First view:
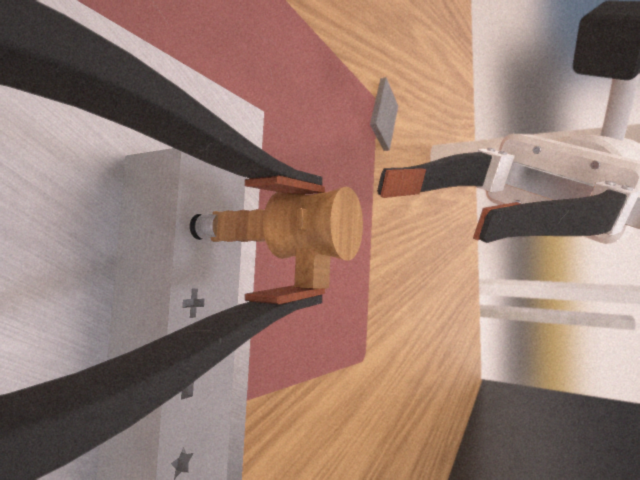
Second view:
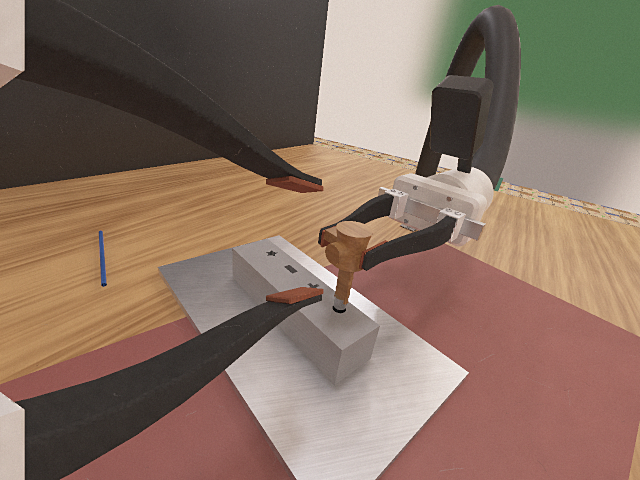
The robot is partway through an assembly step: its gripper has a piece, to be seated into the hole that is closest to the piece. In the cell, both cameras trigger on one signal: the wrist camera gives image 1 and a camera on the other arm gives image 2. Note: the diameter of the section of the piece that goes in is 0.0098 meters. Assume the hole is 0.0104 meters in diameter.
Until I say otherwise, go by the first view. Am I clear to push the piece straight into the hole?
Yes. It's lined up and straight, so guide it straight in.
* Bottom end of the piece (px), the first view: (203, 226)
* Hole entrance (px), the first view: (199, 226)
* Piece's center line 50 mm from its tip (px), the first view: (311, 224)
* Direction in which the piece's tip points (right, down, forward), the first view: [-0.87, 0.00, 0.49]
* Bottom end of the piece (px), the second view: (339, 305)
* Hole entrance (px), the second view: (339, 308)
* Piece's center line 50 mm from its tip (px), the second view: (351, 247)
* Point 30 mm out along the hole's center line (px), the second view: (345, 275)
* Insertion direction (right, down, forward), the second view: [-0.12, 0.88, 0.46]
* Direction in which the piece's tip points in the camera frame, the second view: [-0.12, 0.88, 0.46]
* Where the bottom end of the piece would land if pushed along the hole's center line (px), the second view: (339, 308)
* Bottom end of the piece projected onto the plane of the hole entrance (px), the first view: (199, 226)
